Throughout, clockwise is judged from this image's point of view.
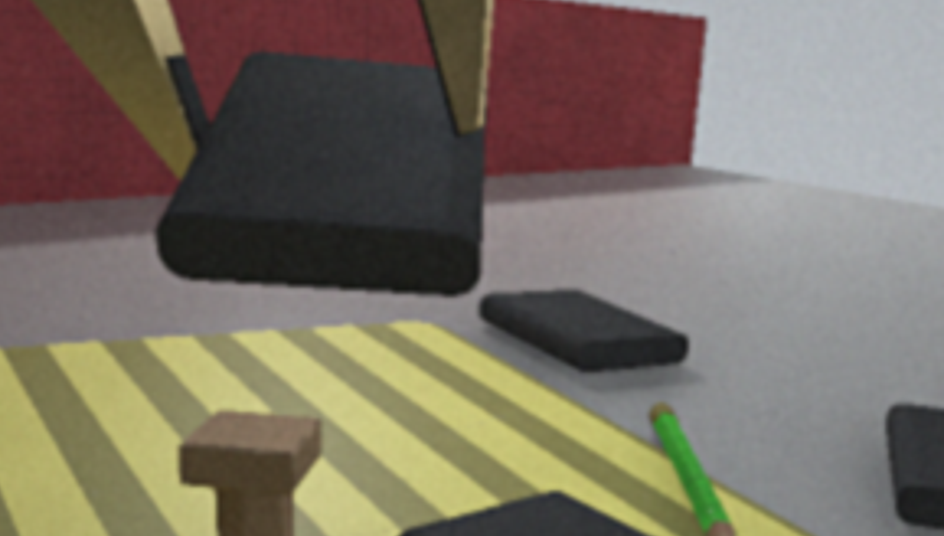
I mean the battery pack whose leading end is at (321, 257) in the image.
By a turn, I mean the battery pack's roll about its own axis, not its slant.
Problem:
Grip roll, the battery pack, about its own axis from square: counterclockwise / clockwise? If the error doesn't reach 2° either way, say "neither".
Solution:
clockwise
